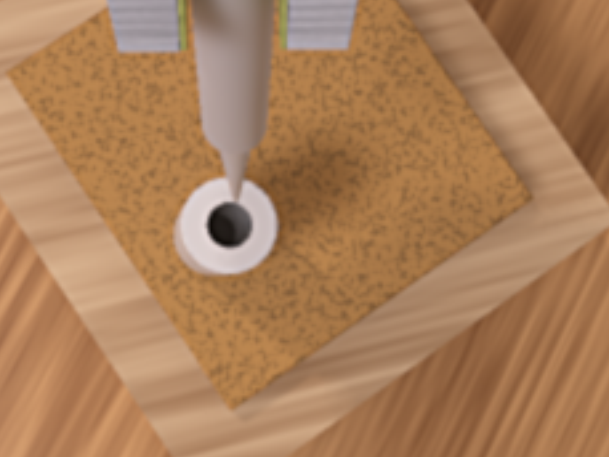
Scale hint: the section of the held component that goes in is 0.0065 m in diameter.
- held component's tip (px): [235, 198]
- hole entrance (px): [229, 225]
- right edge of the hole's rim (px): [252, 225]
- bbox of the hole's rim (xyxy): [206, 202, 252, 248]
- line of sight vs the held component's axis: 14°
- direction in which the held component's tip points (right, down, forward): [-0.01, 0.31, 0.95]
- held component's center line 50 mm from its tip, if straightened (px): [260, 176]
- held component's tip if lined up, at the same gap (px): [236, 220]
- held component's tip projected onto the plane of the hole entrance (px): [228, 203]
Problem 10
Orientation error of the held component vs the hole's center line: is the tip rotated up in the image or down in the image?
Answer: down
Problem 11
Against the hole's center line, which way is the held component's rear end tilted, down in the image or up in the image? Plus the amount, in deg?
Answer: up, 10°
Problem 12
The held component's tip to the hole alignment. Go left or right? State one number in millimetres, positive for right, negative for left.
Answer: 0.1
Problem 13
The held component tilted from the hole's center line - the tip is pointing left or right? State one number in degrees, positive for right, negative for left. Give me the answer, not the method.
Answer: 4
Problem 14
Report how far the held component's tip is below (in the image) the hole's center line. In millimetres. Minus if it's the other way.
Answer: -4.2
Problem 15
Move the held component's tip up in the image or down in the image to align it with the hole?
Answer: down
